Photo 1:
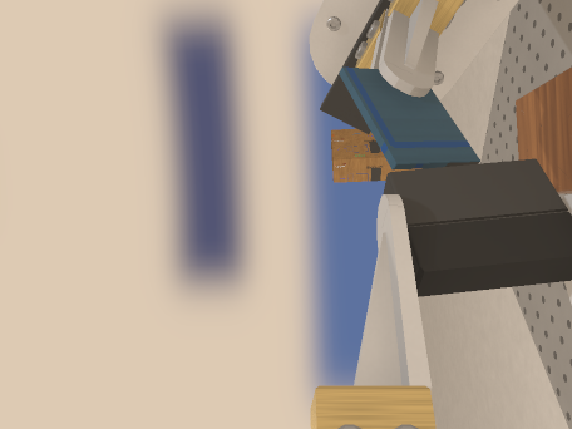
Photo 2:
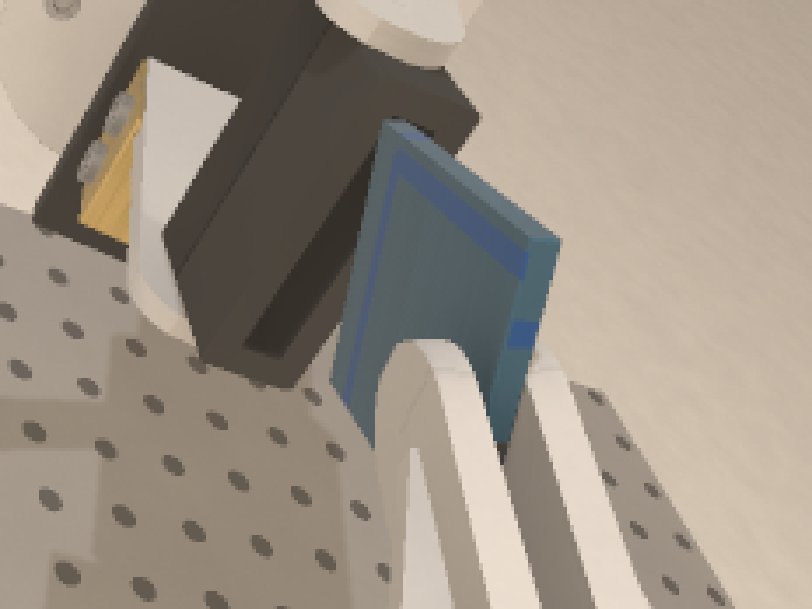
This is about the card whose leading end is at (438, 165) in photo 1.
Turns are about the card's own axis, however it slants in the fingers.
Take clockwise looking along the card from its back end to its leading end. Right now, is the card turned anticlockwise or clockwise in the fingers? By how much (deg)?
5.1° clockwise
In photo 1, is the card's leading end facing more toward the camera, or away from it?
Toward
